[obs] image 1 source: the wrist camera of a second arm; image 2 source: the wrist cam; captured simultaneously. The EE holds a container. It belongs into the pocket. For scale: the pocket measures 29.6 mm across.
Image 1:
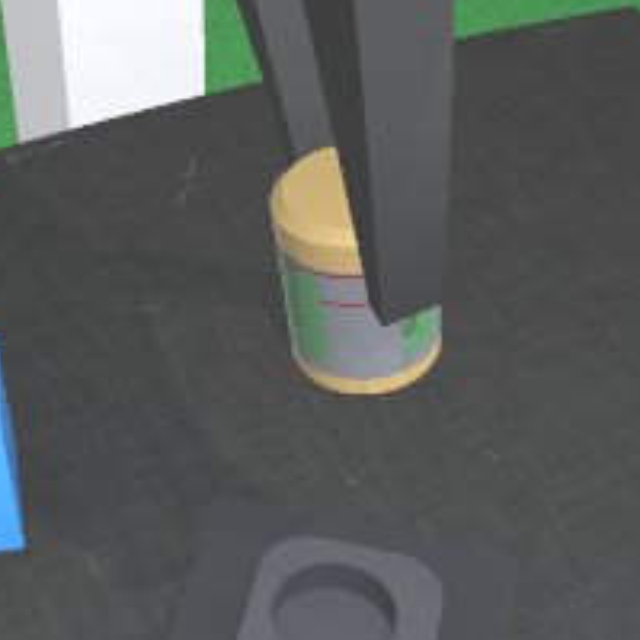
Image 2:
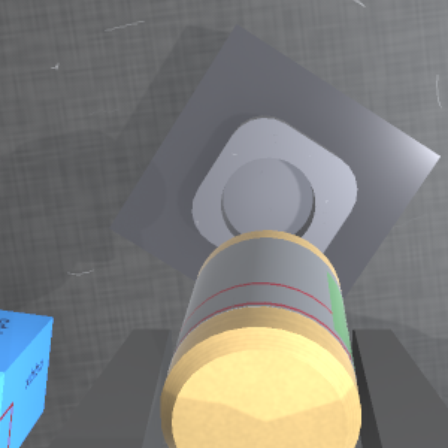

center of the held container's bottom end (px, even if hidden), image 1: (367, 347)
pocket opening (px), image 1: (334, 614)
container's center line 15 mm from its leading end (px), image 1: (361, 285)
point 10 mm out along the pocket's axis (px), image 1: (337, 589)
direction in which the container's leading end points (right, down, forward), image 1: [0.18, 0.63, 0.76]
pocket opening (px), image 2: (268, 204)
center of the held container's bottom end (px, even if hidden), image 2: (268, 293)
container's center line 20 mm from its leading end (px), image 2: (263, 355)
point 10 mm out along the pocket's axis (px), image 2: (268, 211)
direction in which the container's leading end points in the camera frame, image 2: [0.04, -0.26, 0.96]
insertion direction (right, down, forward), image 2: [0.00, -0.12, 0.99]
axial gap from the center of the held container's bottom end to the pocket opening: 83 mm
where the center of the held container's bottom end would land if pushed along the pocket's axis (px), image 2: (265, 204)
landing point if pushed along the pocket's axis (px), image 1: (333, 611)
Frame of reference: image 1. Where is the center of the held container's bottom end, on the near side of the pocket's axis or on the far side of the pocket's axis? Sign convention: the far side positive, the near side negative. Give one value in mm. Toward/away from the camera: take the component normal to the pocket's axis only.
1
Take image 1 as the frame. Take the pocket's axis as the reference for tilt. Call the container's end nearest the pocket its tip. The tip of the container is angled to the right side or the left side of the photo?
It is angled to the right side.
